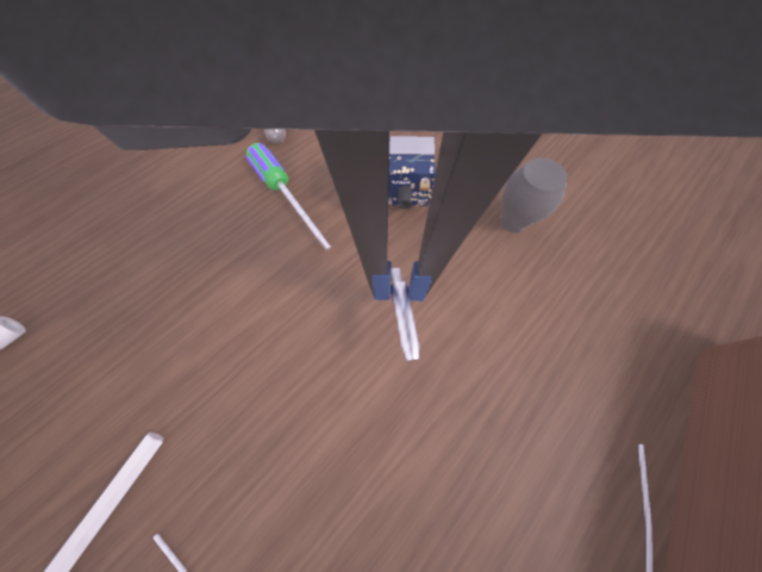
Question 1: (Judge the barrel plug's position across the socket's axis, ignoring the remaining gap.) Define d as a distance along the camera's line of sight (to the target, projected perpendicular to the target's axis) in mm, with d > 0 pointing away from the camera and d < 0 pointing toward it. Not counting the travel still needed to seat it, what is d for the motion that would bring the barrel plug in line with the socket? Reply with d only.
10.9
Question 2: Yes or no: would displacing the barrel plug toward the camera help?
No
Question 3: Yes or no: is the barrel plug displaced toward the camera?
Yes
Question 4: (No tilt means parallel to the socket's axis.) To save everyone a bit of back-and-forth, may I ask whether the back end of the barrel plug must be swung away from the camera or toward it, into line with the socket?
Away
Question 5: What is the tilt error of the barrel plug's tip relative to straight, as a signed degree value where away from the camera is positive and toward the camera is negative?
+8°
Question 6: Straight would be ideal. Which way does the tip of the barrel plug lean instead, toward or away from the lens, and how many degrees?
Away from the lens, 8°
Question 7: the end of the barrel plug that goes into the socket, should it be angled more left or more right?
right
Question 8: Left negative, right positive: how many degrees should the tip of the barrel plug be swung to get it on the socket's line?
10°
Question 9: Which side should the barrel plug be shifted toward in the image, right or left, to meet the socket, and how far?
Right, 5.3 mm
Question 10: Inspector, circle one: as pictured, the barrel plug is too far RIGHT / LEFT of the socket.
Left
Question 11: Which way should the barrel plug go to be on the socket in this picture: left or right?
right
